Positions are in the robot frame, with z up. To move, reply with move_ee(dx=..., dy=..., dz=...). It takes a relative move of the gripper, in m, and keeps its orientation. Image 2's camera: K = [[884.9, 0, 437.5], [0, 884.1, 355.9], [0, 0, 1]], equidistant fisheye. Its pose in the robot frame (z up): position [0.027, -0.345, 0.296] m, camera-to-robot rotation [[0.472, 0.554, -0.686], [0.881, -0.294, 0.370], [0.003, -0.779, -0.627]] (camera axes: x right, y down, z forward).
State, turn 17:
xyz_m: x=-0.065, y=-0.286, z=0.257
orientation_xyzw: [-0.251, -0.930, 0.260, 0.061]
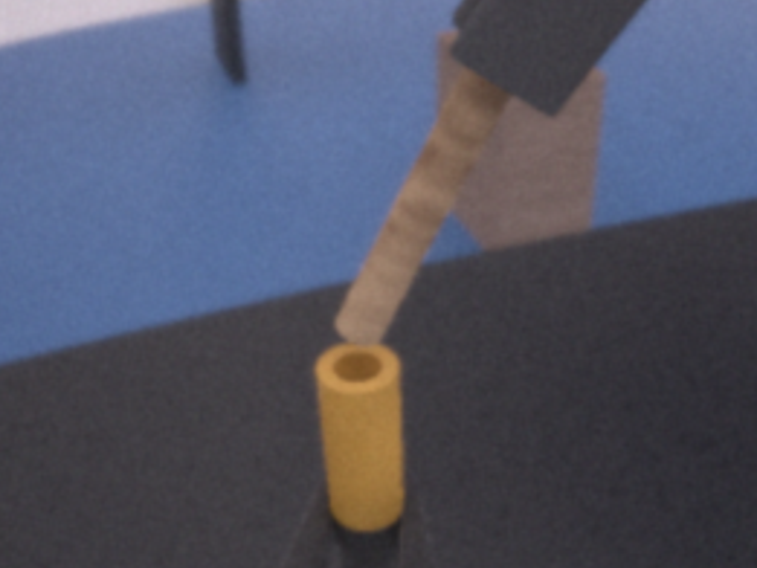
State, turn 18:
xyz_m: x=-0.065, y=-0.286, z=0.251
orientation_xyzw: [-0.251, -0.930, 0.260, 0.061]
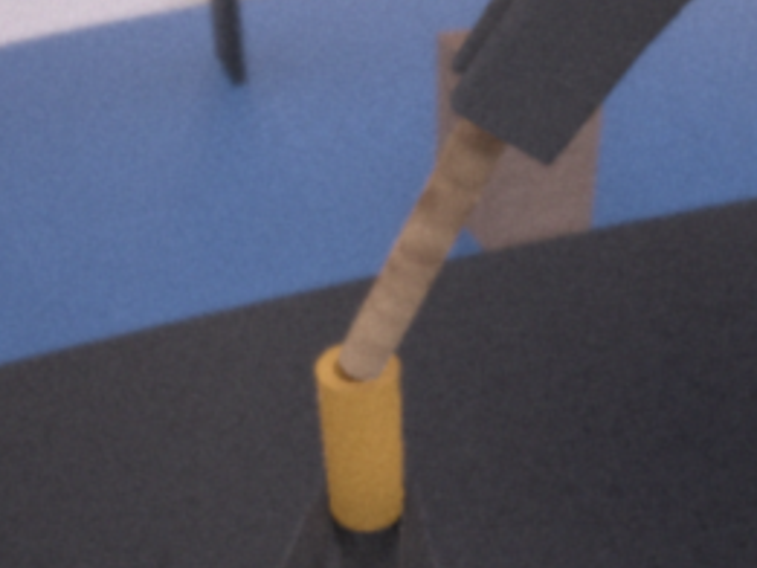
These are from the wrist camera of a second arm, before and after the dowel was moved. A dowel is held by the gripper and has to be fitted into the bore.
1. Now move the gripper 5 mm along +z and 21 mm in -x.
move_ee(dx=-0.021, dy=0.000, dz=0.005)

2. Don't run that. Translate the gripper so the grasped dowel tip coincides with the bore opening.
move_ee(dx=-0.004, dy=0.001, dz=-0.003)

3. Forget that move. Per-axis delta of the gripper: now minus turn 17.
x=0.000, y=0.000, z=-0.006
